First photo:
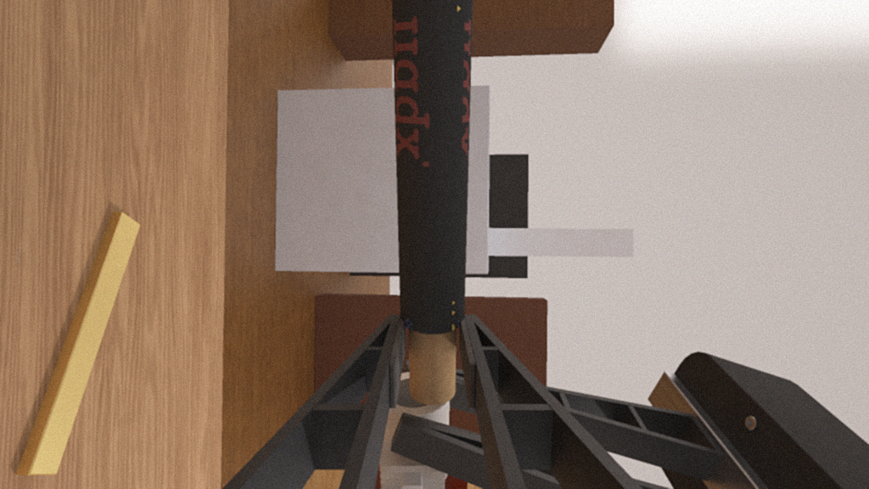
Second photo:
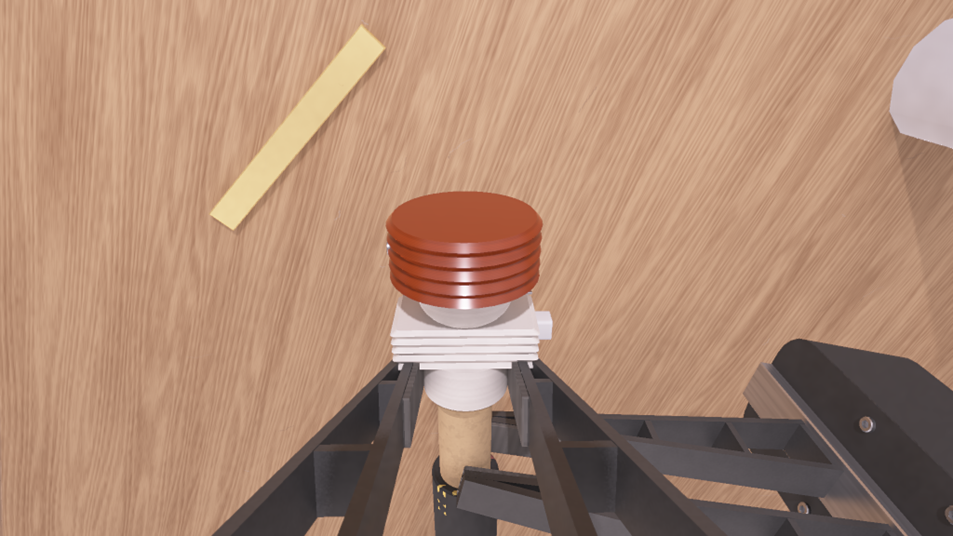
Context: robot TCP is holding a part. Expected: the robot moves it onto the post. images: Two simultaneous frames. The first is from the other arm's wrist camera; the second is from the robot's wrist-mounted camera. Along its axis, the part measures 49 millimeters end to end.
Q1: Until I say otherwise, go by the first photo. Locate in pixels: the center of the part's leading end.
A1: (413, 392)
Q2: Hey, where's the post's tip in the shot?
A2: (432, 390)
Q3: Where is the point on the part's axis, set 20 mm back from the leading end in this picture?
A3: (414, 442)
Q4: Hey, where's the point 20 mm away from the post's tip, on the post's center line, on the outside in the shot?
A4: (432, 440)
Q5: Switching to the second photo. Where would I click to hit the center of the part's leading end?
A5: (465, 383)
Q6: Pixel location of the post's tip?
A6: (464, 399)
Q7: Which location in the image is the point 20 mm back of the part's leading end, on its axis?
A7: (465, 321)
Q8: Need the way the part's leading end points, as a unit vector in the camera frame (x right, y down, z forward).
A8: [0.00, 0.89, 0.46]
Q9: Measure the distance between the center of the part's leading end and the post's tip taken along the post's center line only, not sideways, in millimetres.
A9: 0.4
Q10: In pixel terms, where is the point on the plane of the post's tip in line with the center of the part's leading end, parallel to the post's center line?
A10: (465, 384)
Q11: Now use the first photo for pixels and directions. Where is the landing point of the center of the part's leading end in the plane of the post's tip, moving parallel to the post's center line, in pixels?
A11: (413, 391)
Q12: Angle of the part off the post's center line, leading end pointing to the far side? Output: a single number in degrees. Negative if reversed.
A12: 0
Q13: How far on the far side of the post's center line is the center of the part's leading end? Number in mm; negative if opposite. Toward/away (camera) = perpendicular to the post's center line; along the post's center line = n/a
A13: -0.2
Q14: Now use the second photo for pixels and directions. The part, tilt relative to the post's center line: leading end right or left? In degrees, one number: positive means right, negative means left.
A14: 0
